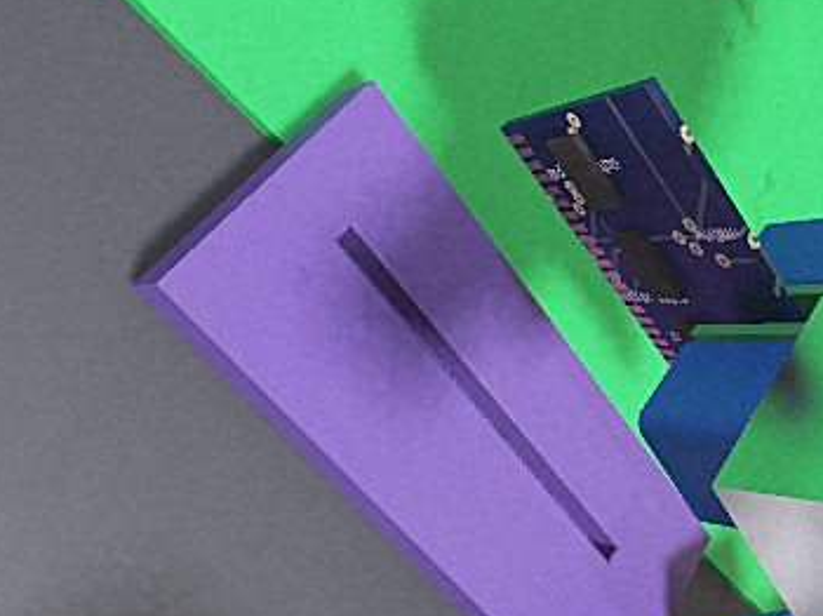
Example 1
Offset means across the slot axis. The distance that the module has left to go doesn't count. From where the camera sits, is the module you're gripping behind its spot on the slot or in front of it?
Behind
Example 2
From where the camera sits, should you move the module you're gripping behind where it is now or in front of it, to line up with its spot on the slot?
In front
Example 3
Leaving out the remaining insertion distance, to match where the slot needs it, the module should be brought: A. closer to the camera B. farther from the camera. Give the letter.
A
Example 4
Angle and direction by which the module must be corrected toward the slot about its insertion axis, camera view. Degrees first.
2.9° counterclockwise
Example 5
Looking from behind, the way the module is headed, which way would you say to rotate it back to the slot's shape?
Counterclockwise.
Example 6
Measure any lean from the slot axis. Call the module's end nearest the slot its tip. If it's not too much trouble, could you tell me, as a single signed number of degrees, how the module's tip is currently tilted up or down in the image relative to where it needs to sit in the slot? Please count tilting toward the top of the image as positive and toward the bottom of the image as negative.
+5.1°
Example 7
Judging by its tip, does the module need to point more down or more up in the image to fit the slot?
down
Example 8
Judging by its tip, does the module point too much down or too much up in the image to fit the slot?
up
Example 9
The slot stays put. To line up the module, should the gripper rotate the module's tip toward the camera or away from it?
Rotate the tip 14.1° toward the camera.
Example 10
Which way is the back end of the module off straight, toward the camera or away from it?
Toward the camera, by 14.1°.
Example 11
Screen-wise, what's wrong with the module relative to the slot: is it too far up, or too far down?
It's too far up on the screen.
